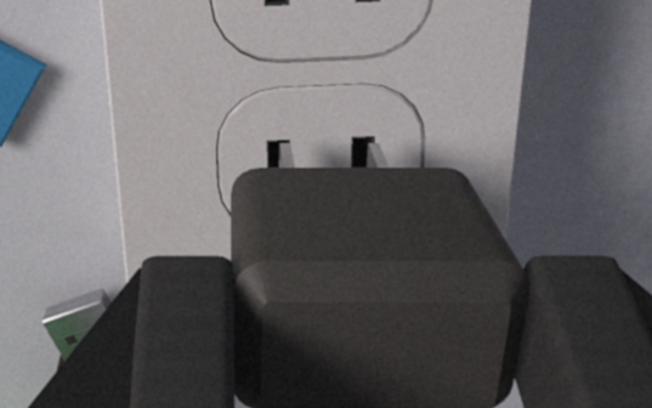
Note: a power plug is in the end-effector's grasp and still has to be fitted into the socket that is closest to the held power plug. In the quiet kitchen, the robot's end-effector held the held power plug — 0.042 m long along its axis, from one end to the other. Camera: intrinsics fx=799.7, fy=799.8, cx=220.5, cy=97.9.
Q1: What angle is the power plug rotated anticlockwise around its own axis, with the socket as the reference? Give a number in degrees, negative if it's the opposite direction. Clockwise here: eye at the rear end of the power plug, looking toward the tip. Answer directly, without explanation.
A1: -2
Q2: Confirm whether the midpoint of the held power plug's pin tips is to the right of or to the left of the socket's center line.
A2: Right
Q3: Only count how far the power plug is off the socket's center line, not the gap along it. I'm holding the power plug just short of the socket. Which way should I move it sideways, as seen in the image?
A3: Left.
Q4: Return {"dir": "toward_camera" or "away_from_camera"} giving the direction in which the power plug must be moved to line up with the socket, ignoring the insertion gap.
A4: {"dir": "away_from_camera"}
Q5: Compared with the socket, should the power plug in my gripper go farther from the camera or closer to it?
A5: It should go farther from the camera.
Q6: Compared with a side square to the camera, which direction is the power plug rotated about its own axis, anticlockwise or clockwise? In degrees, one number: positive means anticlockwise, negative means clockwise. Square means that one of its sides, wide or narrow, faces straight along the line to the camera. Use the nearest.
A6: -17
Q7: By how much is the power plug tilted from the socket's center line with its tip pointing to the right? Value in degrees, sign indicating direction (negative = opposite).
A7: 1
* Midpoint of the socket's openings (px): (320, 163)
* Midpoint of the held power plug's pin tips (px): (328, 162)
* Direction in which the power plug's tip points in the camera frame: [0.00, -0.38, 0.93]
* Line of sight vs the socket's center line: 27°
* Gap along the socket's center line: 4.4 mm
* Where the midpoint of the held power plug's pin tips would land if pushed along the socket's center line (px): (323, 149)
